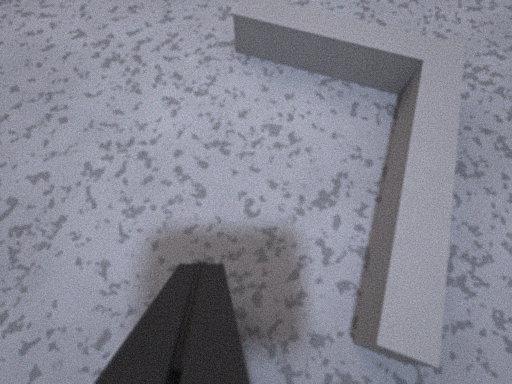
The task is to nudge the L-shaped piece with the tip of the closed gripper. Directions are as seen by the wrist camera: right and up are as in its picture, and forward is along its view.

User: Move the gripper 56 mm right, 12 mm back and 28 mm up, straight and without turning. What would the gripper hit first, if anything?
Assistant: Nothing
